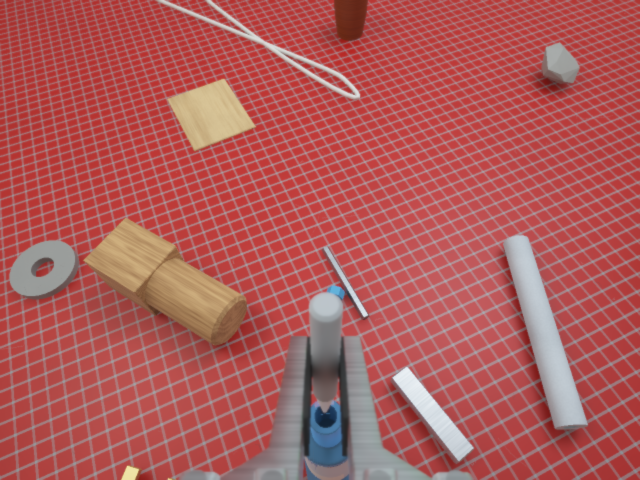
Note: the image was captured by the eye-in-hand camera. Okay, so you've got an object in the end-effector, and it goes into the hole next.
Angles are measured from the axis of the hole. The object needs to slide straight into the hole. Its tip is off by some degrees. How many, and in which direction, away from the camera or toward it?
1.9 degrees, toward the camera.

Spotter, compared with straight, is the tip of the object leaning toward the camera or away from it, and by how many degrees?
Toward the camera, 1.9°

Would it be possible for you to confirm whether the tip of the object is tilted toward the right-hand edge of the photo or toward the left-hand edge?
It is tilted toward the left-hand edge.

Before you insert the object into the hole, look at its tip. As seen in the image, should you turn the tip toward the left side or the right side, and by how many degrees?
The right side, 2.8 degrees

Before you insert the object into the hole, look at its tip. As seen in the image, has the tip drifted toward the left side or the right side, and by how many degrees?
The left side, 2.8 degrees
